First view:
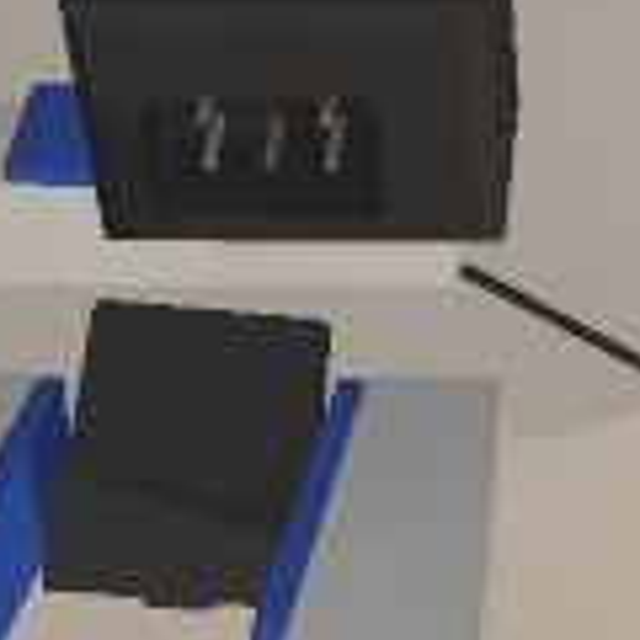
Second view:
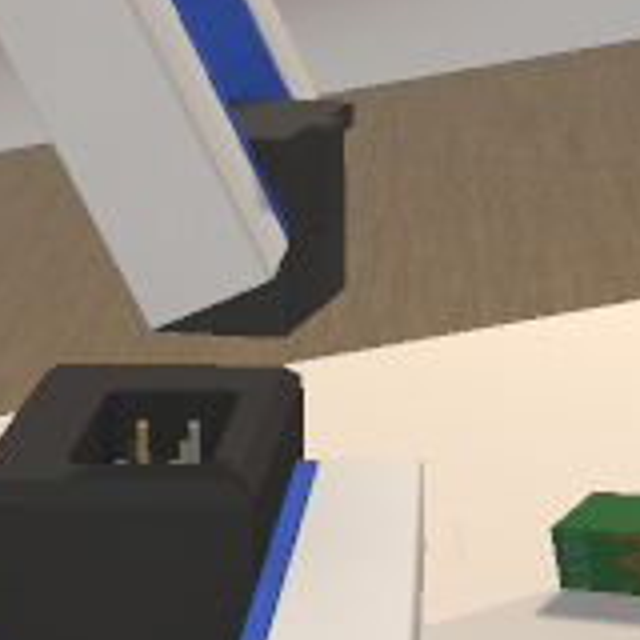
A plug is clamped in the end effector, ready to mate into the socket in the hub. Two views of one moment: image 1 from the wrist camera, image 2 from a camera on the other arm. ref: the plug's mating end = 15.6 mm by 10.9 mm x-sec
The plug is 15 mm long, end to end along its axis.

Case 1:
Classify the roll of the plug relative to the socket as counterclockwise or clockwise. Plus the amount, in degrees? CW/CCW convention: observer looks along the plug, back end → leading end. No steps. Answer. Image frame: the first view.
Clockwise, 11°

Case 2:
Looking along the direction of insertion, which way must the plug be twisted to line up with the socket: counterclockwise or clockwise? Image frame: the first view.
counterclockwise

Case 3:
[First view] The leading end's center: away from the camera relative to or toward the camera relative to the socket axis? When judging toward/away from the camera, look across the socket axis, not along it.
Away

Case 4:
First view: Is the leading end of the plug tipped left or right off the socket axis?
Left

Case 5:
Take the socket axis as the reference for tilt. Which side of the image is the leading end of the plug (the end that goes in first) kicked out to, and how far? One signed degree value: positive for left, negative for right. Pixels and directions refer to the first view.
3°

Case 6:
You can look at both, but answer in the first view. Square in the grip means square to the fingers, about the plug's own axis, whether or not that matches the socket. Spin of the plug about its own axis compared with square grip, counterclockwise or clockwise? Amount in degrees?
Clockwise, 11°
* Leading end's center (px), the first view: (207, 361)
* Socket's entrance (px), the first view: (264, 158)
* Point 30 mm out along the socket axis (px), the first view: (192, 509)
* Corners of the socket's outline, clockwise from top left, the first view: (136, 96), (374, 99), (387, 218), (157, 215)
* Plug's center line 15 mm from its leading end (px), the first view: (184, 542)
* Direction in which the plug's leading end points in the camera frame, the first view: [-0.04, -0.63, 0.78]
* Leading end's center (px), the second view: (251, 309)
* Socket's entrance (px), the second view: (157, 425)
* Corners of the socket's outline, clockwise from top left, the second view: (109, 390), (243, 391), (210, 464), (63, 463)
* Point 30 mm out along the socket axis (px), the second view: (142, 58)
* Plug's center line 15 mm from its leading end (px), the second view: (248, 119)
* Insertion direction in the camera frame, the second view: [-0.01, 0.97, 0.23]
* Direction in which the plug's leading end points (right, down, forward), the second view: [-0.01, 0.98, 0.17]
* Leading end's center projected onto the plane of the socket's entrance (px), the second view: (255, 440)
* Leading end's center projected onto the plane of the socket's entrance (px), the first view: (232, 244)

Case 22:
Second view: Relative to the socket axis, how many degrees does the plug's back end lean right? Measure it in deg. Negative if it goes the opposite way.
1
